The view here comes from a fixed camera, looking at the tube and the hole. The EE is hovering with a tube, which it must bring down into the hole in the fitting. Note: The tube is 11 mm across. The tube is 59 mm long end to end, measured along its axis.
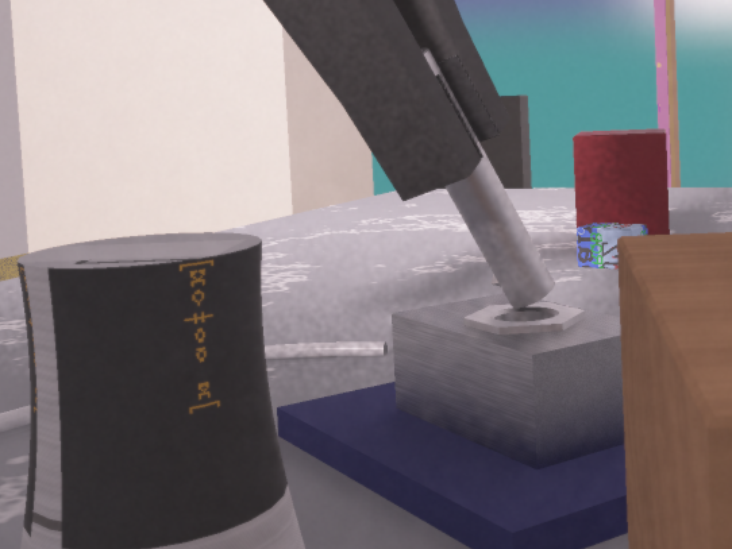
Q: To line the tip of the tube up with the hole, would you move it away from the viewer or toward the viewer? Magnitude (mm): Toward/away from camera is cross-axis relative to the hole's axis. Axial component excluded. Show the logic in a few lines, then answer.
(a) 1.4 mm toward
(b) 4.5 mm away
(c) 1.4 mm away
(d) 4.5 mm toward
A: Lower end at (532,293), hole at (524,313)
Gap along the axis ≈ 3.6 mm
Pushed straight in, it lands at (533,309)
Its miss has a component of 4.2 px away from the viewer
Scale that way ≈ 0.94 px/mm
Offset = 4.2 / 0.94 = 4.5 mm
Answer: d
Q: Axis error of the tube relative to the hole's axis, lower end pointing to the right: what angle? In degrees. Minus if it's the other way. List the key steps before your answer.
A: Lower end at (532,293)
20 mm back along its center line: (491,217)
If it were straight, that would be at (528,203)
The difference has a component of 37.8 px to the left
At about 4.57 px/mm, that's 37.8 / 4.57 = 8.3 mm
Its top leans asin(8.3 / 20) = 25° that way, so its lower end points to the right
Answer: 25
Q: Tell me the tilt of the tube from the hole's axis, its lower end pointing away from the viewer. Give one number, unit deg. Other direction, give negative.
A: 14
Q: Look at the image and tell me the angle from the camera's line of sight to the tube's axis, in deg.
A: 68
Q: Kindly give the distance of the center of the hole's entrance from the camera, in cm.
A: 24.0 cm
